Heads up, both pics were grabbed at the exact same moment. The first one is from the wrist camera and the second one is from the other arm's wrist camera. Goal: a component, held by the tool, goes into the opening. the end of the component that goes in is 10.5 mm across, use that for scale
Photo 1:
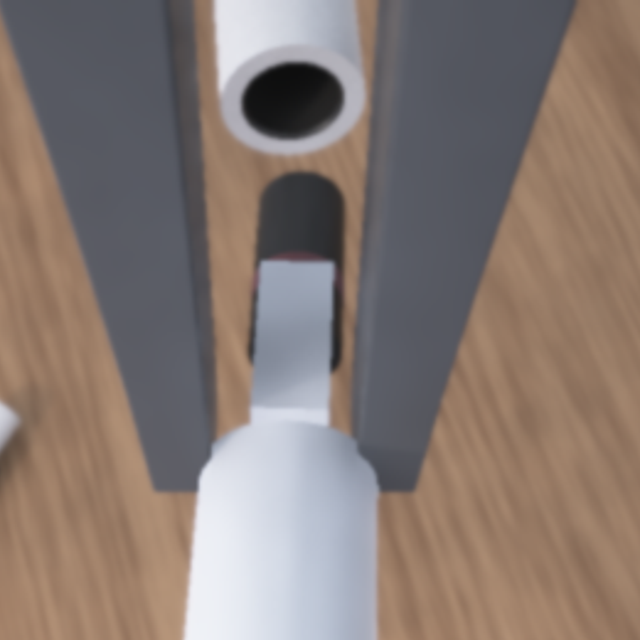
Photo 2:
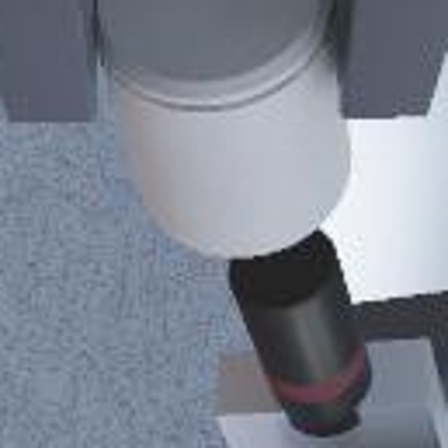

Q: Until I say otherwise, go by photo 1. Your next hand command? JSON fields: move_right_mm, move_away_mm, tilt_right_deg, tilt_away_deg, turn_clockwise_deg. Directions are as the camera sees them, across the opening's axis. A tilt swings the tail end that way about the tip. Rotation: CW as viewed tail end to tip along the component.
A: {"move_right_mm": -0.1, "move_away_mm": 1.6, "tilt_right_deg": 5, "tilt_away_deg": 7, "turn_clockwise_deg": 0}

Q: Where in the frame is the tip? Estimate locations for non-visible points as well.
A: [302, 203]

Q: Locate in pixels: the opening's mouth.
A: [292, 102]

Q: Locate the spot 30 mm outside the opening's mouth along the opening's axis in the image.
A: [309, 296]

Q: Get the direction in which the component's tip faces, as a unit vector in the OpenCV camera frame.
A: [0.06, -0.86, 0.51]

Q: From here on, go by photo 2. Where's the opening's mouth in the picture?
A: [243, 162]

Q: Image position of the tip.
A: [281, 263]

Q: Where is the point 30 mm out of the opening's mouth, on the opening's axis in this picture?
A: [276, 324]

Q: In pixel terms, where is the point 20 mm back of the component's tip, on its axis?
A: [320, 375]

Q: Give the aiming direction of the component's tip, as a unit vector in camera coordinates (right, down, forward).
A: [-0.25, -0.56, -0.79]

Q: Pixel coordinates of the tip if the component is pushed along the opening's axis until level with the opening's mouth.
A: [262, 161]

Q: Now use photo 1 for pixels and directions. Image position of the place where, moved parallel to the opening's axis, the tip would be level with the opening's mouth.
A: [292, 92]
